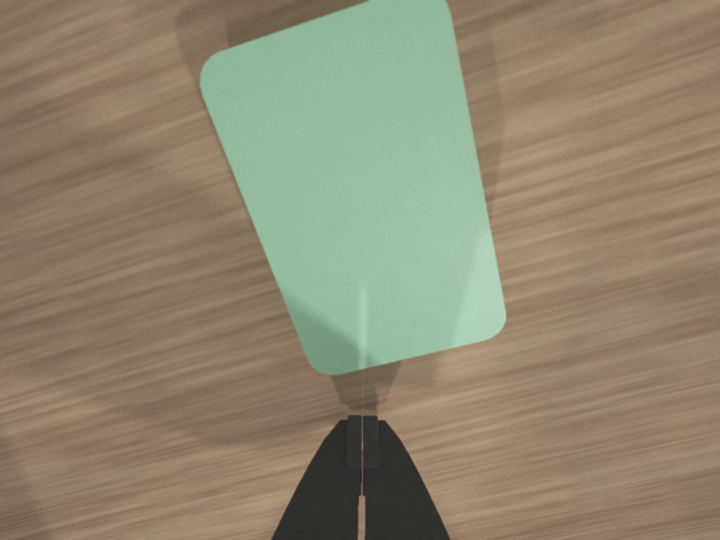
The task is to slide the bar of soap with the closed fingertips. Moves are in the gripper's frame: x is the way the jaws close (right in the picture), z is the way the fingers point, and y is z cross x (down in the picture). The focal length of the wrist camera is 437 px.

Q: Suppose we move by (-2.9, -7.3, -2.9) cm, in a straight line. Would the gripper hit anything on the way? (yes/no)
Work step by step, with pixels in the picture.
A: Path of the gripper's tip: (362, 428) to (226, 258)
Height above the table: 0.5 cm to 3.5 cm
After 3.4 cm, a finger hits the bar of soap at (333, 361).
Answer: yes
